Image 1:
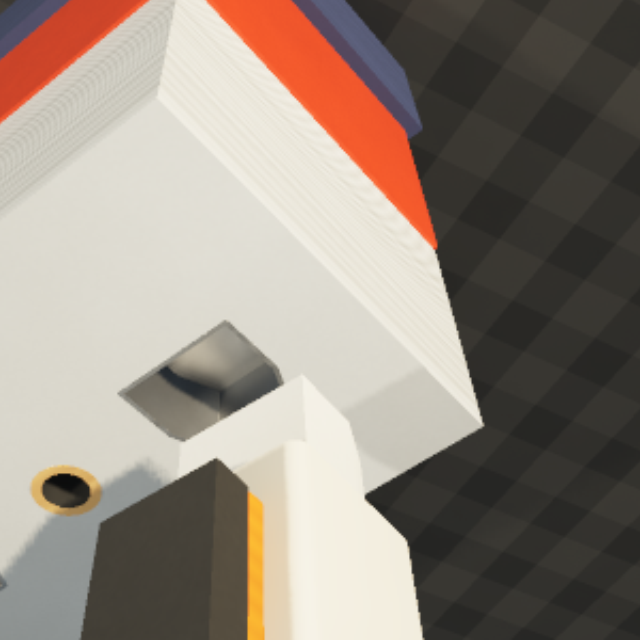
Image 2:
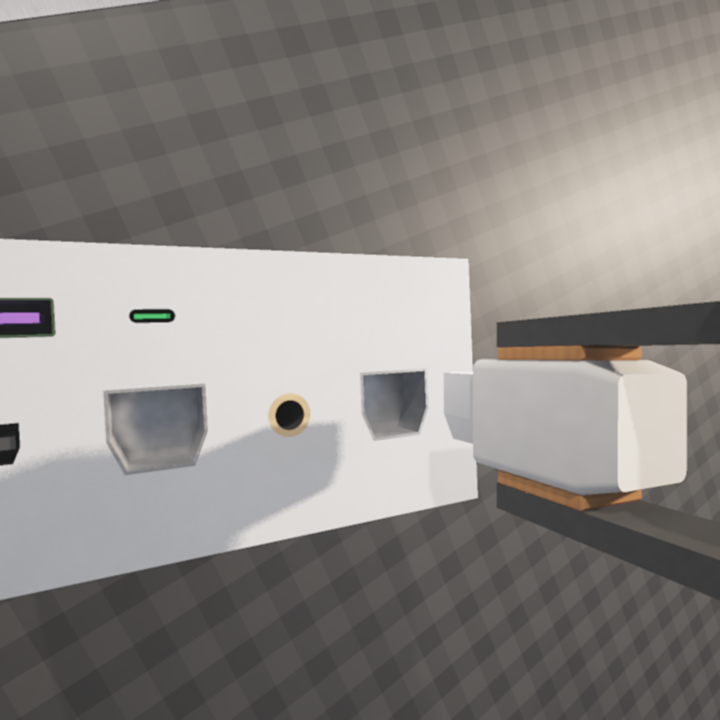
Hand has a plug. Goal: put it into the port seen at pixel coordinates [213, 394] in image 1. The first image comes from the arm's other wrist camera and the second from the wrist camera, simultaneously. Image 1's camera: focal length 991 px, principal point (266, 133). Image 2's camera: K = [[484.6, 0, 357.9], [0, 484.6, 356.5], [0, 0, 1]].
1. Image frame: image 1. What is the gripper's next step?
Turn the plug 3° anticlockwise, as seen from its back end. Shift the plug 8.1 mm to the left and 7.5 mm away from the viewer. Then push it straight in.
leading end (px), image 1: (280, 447)
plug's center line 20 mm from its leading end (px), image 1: (285, 605)
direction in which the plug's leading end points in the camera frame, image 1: [-0.01, -0.48, 0.88]
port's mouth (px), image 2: (396, 404)
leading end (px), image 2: (473, 404)
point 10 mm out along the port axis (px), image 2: (417, 407)
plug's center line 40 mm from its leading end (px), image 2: (640, 428)
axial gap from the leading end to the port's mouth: 16.3 mm
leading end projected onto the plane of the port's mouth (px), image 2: (433, 398)
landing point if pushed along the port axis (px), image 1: (277, 350)
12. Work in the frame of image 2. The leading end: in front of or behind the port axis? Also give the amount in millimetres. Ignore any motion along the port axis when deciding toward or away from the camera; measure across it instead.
behind, 10.7 mm
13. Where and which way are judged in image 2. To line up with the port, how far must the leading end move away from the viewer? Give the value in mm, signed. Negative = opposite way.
-10.7
